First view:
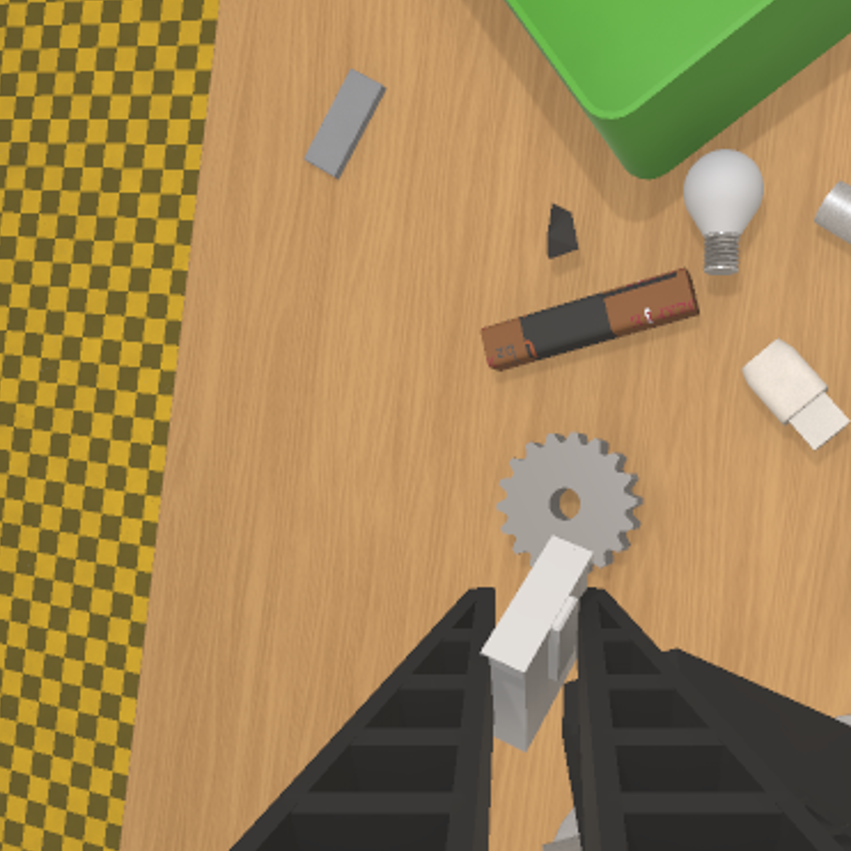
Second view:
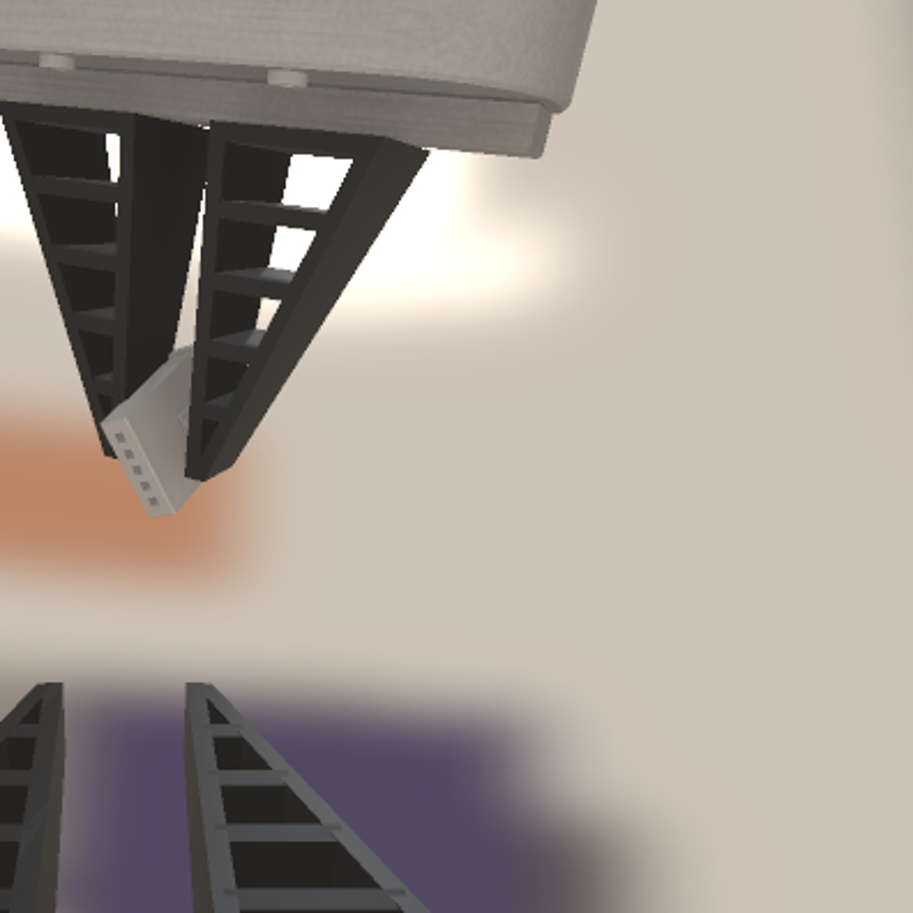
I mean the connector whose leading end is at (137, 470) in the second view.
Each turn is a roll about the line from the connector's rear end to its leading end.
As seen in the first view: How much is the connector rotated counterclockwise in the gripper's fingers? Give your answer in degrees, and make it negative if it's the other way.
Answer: -27
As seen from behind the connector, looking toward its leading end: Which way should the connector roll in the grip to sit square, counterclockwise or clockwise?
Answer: Counterclockwise
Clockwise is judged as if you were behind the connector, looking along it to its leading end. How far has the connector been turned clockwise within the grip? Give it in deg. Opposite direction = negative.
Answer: +27
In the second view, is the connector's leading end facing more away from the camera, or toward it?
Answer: Toward
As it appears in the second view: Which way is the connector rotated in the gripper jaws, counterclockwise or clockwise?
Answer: Counterclockwise
